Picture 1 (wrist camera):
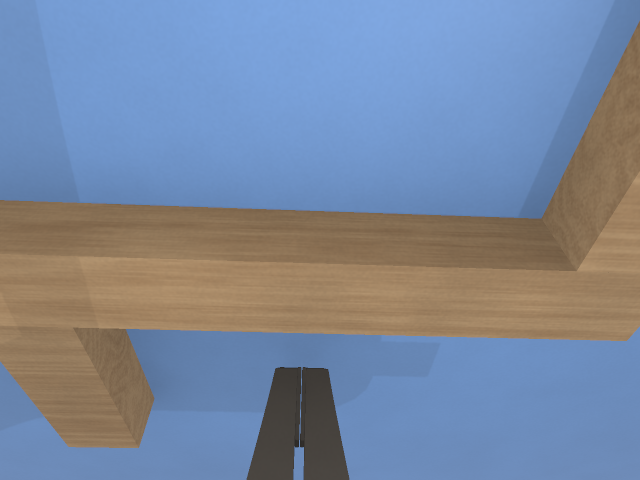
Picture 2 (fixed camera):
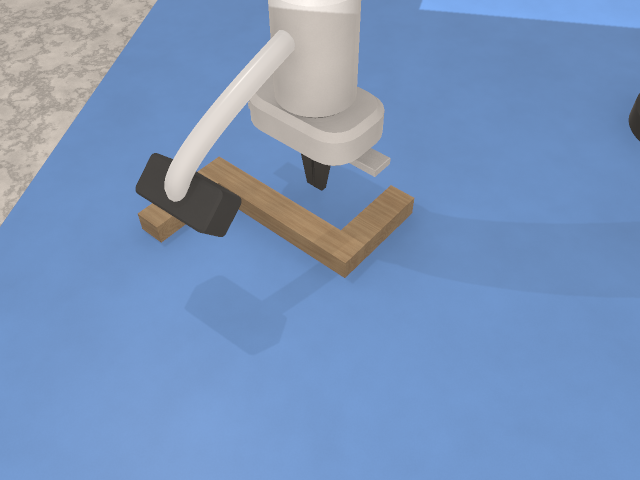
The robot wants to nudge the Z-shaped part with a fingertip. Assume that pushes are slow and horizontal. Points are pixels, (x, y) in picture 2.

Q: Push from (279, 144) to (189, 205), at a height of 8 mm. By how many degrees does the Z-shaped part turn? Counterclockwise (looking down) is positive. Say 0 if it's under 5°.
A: 26
